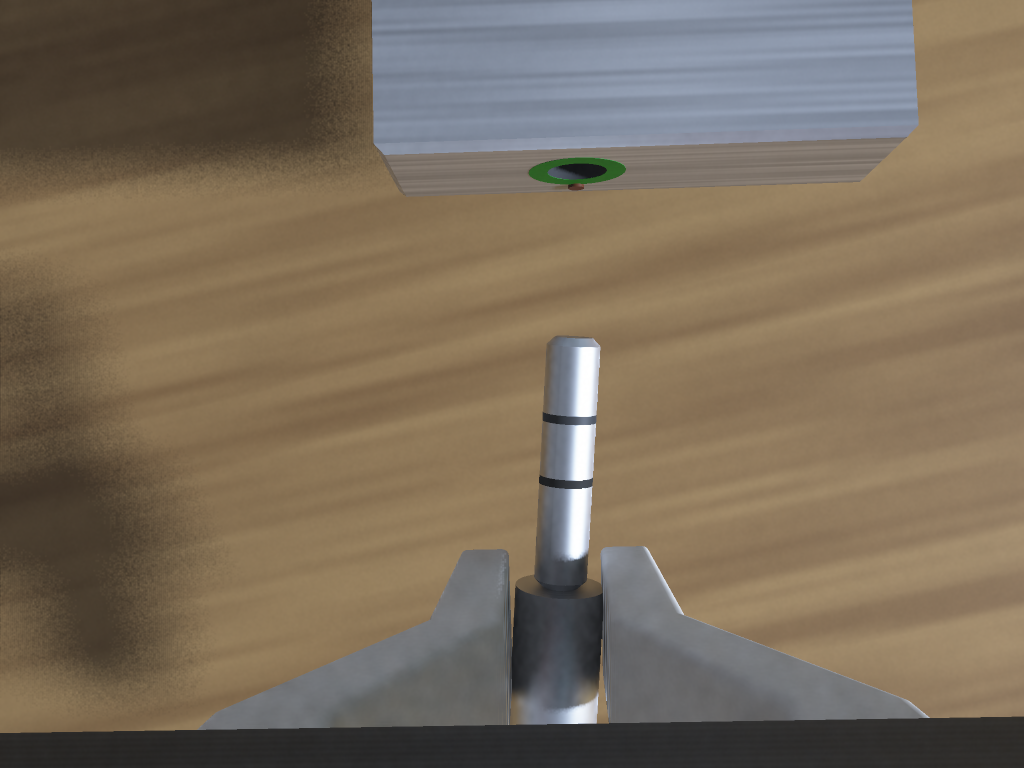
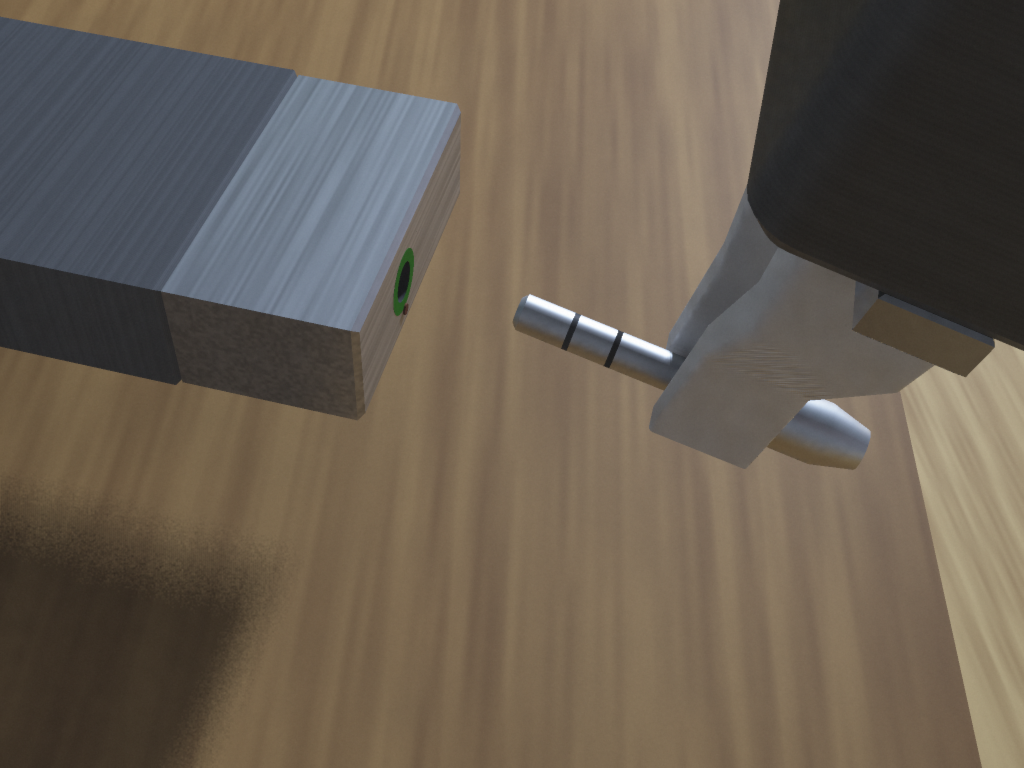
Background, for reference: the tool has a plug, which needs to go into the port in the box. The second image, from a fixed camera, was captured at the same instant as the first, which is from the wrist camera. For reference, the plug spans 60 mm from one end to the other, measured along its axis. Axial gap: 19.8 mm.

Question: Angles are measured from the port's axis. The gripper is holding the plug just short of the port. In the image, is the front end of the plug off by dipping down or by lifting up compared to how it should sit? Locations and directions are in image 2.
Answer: up

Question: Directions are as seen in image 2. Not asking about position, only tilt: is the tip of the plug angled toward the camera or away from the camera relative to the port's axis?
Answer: Toward

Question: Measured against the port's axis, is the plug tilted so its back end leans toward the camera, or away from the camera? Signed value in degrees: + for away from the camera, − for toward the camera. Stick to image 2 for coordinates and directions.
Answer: 4

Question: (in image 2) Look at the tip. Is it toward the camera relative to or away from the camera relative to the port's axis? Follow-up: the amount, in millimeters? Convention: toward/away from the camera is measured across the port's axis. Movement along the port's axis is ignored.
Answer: 0.5 mm toward

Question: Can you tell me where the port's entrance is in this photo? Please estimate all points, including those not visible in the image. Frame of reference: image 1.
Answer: (577, 171)

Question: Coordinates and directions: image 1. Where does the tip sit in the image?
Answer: (573, 337)

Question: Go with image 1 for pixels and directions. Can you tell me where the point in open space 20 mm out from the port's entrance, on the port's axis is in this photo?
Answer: (582, 338)

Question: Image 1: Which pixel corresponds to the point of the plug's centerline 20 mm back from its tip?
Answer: (564, 504)

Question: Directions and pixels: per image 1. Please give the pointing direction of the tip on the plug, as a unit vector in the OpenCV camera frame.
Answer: [0.05, -0.99, -0.10]

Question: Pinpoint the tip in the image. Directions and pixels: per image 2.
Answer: (517, 310)

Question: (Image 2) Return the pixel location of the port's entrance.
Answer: (403, 281)

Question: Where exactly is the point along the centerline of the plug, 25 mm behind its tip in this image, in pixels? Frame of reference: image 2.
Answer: (659, 367)

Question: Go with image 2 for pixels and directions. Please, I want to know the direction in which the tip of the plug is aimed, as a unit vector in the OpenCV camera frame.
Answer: [-0.92, -0.38, 0.04]

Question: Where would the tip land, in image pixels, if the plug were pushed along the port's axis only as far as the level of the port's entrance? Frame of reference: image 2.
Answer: (402, 286)

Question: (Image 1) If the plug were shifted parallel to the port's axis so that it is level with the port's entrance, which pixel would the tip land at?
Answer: (569, 172)

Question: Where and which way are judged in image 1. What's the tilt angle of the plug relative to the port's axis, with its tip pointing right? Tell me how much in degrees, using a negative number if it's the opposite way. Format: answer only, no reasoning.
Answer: 5

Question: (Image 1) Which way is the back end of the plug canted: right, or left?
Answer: It's canted left.
